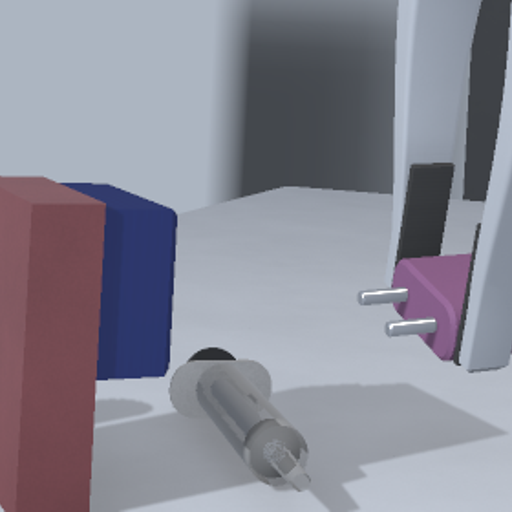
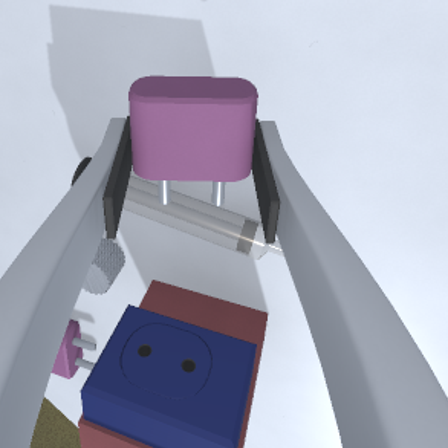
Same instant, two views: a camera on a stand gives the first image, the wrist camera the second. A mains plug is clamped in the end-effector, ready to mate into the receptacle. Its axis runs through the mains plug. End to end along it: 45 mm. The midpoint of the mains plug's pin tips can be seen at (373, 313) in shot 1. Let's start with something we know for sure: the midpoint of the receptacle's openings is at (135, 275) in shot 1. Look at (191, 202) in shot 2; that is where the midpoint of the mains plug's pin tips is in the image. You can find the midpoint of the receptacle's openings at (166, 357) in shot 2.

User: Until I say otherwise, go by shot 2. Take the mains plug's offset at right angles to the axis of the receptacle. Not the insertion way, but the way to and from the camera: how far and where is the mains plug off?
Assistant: 10 mm too far from the camera
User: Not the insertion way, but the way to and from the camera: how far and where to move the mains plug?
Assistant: 10 mm closer to the camera
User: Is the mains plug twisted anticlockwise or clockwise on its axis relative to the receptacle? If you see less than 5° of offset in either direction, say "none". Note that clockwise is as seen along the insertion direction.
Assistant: anticlockwise
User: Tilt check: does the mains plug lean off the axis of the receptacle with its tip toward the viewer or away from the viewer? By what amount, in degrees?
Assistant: 3° away
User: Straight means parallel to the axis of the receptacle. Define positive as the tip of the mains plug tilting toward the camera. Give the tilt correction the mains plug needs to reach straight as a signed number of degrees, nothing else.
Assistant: 3
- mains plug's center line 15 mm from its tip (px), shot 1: (419, 309)
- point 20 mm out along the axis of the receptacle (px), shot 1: (205, 274)
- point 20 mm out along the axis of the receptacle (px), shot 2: (166, 323)
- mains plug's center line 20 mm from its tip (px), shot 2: (192, 155)
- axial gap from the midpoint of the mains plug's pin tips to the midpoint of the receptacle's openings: 70 mm
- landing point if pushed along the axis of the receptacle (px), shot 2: (186, 336)
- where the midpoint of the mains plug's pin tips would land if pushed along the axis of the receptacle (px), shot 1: (138, 322)
